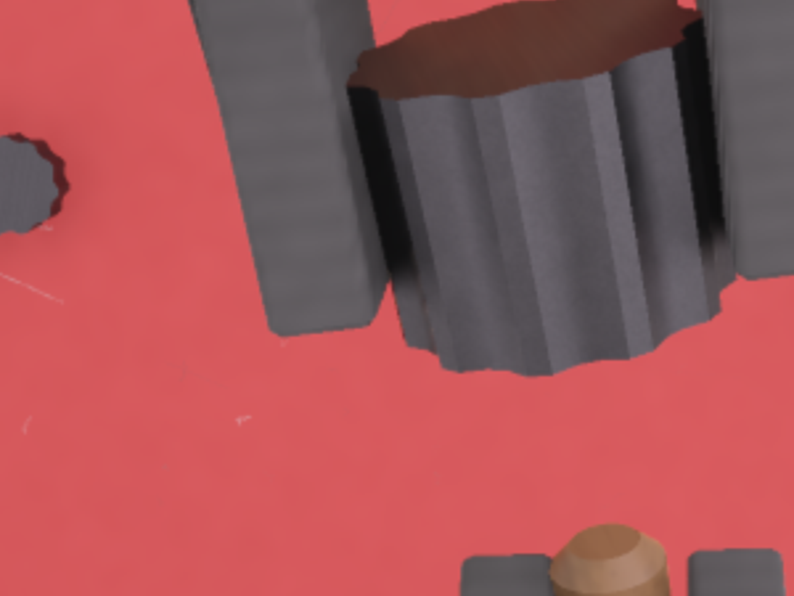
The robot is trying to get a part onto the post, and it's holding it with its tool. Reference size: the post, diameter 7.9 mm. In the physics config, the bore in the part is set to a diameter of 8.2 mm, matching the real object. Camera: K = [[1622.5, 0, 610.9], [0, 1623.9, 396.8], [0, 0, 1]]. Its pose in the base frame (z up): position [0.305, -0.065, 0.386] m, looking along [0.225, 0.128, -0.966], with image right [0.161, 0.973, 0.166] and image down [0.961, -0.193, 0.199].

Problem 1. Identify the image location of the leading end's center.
(569, 299)
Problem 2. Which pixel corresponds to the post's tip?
(604, 541)
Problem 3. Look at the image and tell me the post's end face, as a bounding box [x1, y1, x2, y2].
[568, 523, 640, 560]
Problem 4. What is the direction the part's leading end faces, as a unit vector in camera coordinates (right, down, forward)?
[0.16, 0.88, 0.45]
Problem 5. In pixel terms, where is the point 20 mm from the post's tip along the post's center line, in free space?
(563, 258)
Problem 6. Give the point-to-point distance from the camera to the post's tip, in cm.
10.8 cm
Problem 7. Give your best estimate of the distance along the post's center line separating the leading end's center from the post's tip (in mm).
16.4
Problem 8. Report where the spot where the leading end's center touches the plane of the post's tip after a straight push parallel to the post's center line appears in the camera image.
(601, 525)
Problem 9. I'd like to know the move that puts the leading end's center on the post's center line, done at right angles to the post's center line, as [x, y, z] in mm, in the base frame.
[0.5, -0.3, 2.2]
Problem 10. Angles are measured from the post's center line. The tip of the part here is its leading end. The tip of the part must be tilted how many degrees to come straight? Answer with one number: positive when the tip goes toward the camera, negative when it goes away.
+2°
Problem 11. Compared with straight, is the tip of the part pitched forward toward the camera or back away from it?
The tip is pitched back away from the camera.
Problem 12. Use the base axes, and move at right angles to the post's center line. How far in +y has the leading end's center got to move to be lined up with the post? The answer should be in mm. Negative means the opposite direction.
-0.3
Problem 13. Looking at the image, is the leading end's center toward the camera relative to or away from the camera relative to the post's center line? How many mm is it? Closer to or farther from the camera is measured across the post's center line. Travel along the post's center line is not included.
2.3 mm away
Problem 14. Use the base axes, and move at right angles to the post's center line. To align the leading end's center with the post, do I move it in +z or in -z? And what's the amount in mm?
2.2 mm +z
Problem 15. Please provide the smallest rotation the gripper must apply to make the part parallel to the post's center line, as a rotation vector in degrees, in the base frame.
[0, -2, -2]
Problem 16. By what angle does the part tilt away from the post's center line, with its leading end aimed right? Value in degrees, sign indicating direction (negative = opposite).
2
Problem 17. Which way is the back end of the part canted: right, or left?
It's canted left.
